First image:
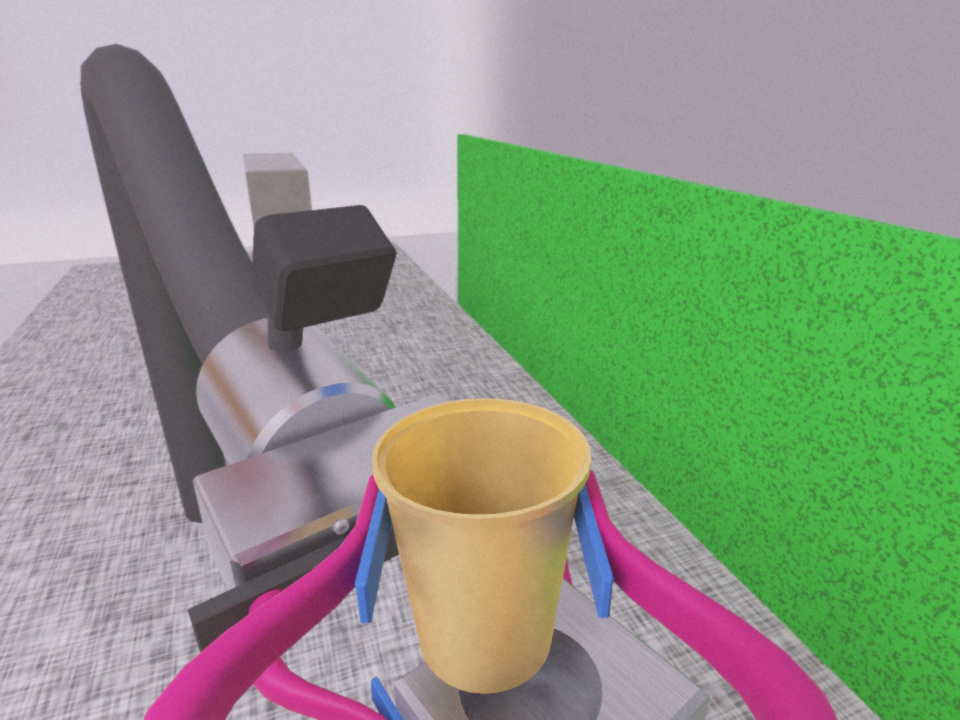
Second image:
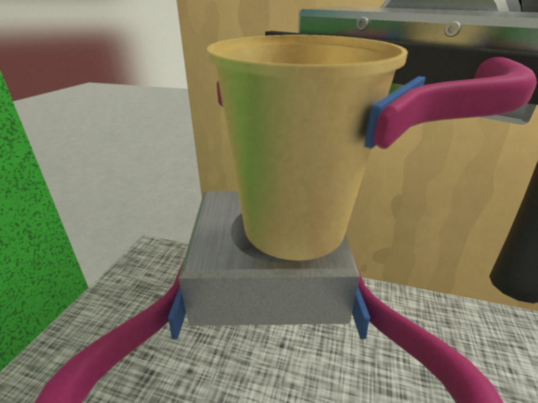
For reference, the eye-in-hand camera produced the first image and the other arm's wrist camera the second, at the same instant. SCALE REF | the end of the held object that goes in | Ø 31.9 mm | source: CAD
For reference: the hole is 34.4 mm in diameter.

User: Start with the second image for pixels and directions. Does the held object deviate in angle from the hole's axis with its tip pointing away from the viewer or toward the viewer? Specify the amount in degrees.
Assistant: 0°
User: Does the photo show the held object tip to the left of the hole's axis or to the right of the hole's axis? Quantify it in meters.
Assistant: 0.006 m right
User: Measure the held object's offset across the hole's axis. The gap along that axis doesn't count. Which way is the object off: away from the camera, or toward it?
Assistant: toward
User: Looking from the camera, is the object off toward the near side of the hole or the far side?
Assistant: Near side
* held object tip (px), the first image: (485, 632)
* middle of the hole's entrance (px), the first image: (529, 681)
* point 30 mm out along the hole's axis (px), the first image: (531, 586)
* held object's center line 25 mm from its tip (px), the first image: (483, 551)
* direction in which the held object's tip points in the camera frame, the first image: [0.02, 0.92, 0.40]
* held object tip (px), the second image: (294, 225)
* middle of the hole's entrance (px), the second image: (277, 228)
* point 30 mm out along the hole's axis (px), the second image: (279, 154)
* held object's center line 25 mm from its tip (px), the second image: (298, 154)
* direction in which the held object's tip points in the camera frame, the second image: [0.00, 0.83, 0.55]
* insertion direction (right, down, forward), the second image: [0.00, 0.83, 0.55]
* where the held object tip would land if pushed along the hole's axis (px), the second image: (292, 248)
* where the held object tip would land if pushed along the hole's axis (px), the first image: (485, 661)
